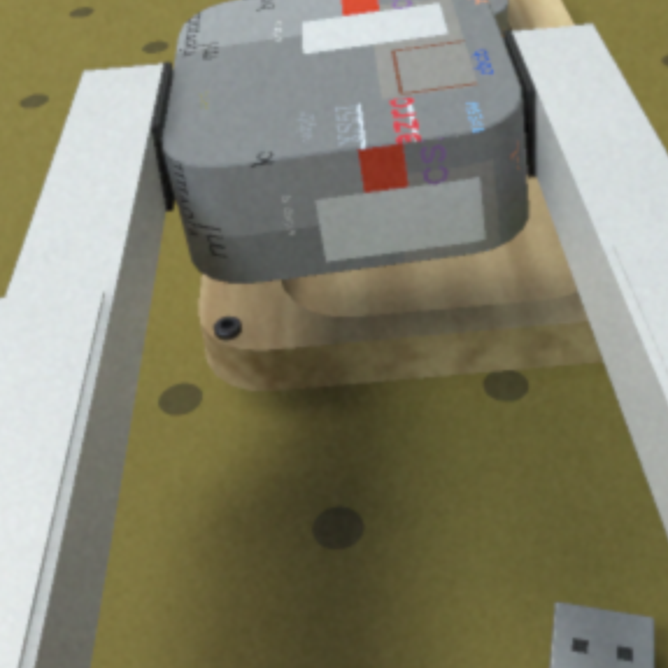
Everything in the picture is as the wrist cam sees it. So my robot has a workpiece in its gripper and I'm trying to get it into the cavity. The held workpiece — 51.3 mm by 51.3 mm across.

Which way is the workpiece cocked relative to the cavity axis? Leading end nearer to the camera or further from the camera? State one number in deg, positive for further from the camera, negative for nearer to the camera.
2.1

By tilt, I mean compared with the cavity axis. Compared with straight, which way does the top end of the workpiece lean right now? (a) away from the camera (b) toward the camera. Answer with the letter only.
b

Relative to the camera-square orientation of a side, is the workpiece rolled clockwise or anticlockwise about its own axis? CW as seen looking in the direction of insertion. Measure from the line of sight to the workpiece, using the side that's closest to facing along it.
Clockwise

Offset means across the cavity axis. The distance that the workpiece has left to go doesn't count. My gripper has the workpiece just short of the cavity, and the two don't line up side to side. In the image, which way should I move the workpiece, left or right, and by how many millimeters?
Right, 13.2 mm

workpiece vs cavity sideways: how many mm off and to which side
13.2 mm, left

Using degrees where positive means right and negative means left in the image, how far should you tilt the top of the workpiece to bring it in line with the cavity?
2.9°

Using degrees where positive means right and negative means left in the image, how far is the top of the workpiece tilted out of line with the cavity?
-2.9°

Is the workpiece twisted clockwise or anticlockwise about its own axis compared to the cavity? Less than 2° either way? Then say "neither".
neither

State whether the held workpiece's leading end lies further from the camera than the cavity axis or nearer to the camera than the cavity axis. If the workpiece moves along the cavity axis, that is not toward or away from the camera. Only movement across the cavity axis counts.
Nearer

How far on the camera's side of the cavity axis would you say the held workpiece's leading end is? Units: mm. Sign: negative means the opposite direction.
24.8

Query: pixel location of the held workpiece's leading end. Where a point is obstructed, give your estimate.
(352, 167)

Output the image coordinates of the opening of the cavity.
(430, 209)

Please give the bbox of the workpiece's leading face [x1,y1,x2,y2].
[185, 68, 542, 293]

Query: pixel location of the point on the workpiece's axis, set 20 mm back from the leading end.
(335, 61)

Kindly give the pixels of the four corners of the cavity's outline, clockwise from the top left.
(280, 144), (550, 119), (622, 292), (279, 323)

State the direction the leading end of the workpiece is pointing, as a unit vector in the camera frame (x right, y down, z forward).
[0.14, 0.87, 0.46]

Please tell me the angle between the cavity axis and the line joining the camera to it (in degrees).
55.1°

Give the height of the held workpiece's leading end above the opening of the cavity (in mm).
26.4 mm

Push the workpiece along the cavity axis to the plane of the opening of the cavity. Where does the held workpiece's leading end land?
(364, 297)
